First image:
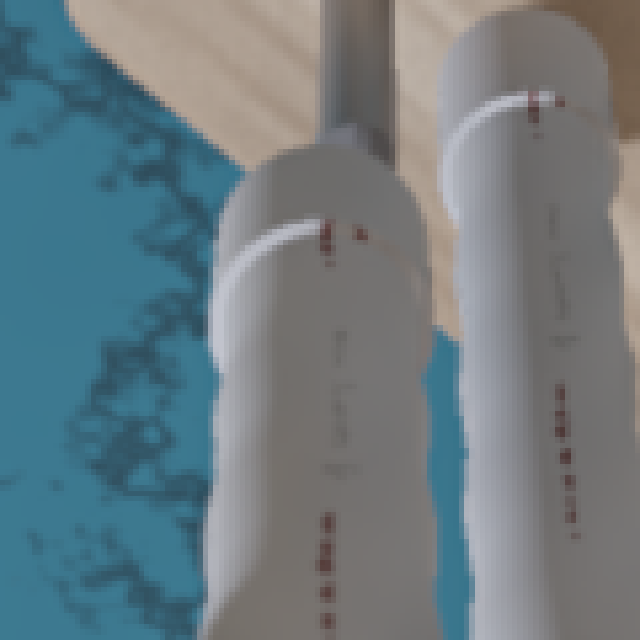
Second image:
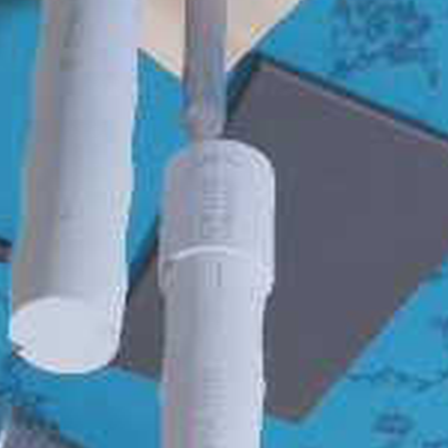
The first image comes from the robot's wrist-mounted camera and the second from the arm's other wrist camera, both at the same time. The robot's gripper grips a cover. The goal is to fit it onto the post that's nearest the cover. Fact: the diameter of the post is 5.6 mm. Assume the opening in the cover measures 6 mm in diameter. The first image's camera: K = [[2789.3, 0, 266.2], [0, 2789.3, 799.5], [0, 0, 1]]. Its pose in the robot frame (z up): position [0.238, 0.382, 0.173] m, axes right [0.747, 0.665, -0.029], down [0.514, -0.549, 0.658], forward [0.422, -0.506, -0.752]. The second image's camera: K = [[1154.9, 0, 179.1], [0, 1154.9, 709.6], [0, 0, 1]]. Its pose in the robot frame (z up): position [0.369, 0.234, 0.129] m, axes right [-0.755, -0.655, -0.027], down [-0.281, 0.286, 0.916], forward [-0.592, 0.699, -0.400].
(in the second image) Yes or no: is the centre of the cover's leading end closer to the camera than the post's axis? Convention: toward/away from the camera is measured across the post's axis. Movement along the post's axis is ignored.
yes
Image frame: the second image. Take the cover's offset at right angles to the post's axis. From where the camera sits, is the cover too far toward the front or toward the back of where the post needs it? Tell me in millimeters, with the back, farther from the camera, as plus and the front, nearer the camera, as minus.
-1 mm
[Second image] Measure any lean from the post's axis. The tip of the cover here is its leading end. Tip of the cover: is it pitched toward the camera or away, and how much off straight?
Toward, 10°
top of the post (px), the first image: (356,160)
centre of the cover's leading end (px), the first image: (322,244)
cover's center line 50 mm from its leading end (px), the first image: (321,597)
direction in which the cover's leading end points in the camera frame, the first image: [0.02, -0.52, 0.85]
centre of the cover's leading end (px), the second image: (218,177)
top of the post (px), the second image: (202,123)
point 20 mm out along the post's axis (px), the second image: (199,241)
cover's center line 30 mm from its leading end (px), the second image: (211,398)
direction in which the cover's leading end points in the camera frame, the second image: [0.03, -0.97, 0.24]
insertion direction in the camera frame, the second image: [0.03, -0.92, 0.40]
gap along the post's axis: 10 mm
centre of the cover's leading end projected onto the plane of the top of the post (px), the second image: (219,118)
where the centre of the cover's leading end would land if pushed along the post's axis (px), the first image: (324,168)
